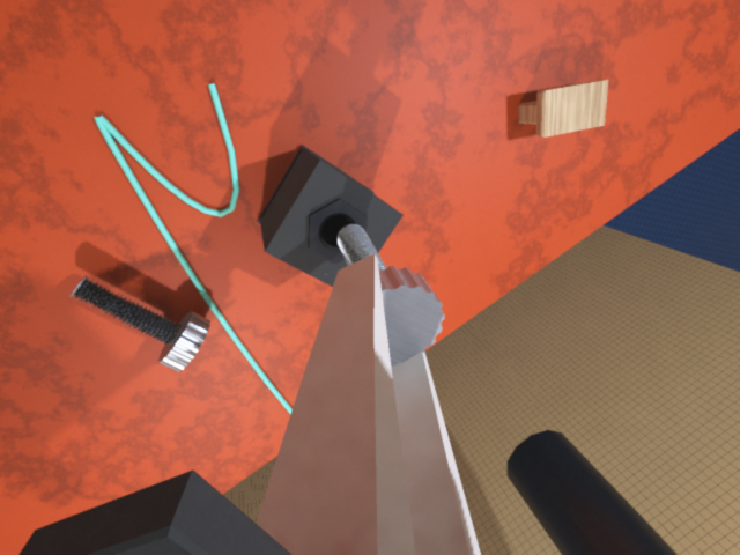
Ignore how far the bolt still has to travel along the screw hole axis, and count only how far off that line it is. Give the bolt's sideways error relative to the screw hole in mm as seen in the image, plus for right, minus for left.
+5.0 mm
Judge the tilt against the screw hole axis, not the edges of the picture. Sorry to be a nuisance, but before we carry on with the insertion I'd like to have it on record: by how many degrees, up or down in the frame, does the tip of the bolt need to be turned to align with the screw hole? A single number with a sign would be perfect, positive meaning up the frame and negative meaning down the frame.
-10°
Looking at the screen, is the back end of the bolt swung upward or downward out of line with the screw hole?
downward
